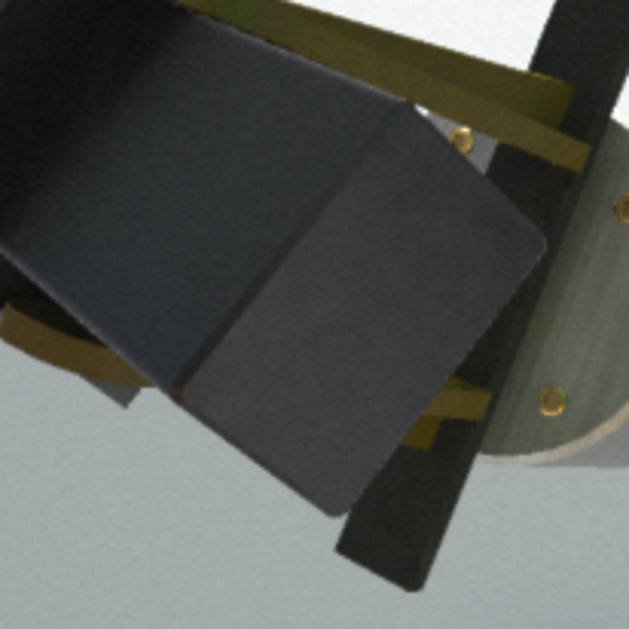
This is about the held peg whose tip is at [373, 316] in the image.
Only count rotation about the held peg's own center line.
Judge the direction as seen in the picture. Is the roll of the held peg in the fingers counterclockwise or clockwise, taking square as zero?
clockwise
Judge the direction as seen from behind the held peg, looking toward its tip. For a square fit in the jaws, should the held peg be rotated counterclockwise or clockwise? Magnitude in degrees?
clockwise, 19°
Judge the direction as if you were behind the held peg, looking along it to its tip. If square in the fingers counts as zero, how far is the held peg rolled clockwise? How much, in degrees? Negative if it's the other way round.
-19
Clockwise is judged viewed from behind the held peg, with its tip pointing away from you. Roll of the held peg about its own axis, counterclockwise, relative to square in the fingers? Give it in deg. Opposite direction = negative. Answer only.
+19
